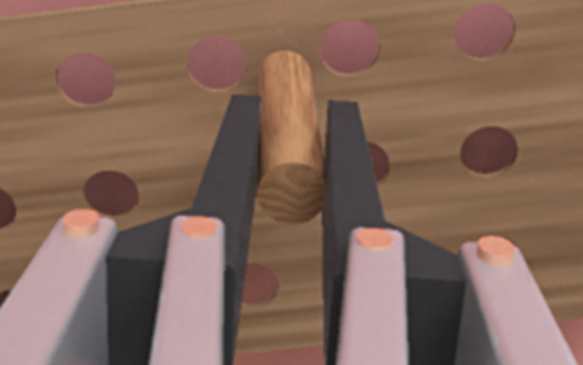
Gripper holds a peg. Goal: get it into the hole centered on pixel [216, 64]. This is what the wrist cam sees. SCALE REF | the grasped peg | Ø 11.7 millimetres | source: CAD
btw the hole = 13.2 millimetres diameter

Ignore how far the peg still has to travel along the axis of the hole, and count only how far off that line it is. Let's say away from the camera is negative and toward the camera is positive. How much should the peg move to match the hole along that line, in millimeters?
+1 mm

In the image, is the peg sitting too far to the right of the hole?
Yes

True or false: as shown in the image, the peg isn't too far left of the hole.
True
